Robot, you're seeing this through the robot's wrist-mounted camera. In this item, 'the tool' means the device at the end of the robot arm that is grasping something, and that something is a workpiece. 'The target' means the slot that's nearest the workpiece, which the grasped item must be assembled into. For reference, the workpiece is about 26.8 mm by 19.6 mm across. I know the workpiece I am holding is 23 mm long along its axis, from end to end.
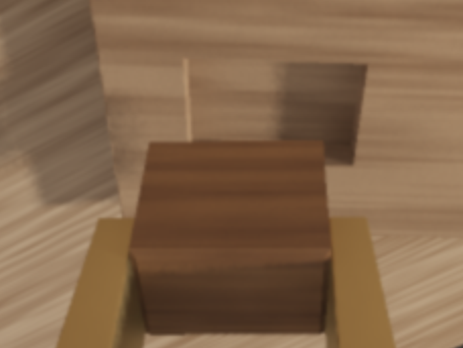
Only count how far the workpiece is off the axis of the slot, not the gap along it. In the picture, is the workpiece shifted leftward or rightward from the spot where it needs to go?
It's shifted leftward.
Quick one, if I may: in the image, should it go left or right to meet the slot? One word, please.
right
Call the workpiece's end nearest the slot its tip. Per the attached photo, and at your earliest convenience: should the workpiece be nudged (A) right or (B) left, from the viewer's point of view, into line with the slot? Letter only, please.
A
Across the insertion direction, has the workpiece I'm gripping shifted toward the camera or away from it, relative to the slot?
It has shifted away from the camera.
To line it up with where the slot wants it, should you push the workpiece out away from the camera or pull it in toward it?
Pull in
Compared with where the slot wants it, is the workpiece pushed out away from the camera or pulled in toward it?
Pushed out
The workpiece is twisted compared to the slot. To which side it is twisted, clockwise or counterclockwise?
Counterclockwise
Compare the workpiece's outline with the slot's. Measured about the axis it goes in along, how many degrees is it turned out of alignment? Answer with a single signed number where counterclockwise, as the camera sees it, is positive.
+2 degrees
